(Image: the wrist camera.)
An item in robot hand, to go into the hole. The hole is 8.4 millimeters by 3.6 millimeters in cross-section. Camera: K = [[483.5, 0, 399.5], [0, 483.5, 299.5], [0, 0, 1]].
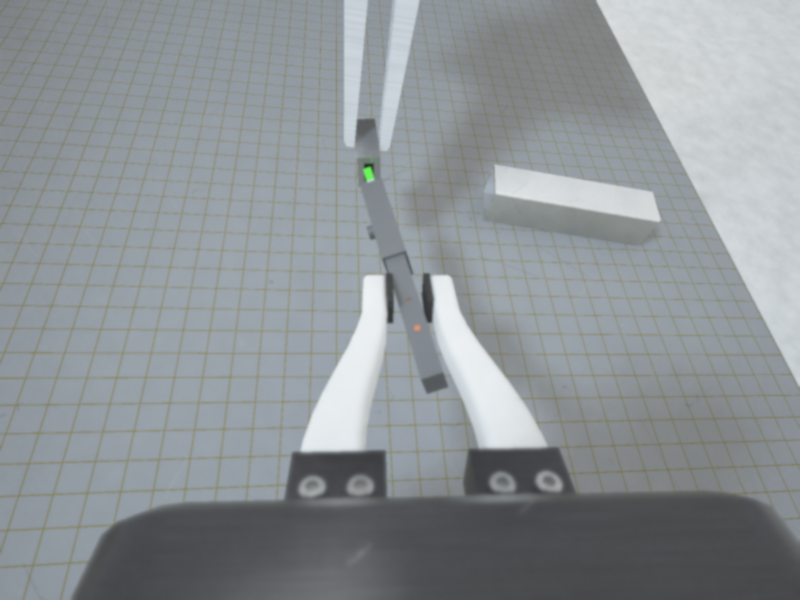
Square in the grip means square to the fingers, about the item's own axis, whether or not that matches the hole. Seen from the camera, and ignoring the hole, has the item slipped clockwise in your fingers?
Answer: No
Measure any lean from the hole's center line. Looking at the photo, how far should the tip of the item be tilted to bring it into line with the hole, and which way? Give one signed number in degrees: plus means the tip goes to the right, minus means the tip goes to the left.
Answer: 7°
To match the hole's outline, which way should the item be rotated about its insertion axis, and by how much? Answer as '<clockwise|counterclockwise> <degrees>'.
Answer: clockwise 15
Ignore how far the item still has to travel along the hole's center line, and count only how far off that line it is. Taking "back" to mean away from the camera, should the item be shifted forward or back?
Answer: back
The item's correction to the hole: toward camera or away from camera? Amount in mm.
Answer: Away from camera, 2.7 mm.
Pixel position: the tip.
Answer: (369, 175)
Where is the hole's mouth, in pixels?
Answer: (369, 172)
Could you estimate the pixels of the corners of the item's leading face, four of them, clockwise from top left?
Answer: (363, 168), (370, 166), (375, 181), (368, 184)
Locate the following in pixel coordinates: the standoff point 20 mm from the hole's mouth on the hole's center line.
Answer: (373, 209)
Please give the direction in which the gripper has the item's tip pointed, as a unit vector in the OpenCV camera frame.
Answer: [-0.24, -0.78, 0.57]
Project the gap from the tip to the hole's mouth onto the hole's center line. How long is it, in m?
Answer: 0.0048 m
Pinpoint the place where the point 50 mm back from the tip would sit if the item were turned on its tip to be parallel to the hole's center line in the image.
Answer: (382, 283)
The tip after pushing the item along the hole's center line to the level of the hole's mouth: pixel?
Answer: (368, 166)
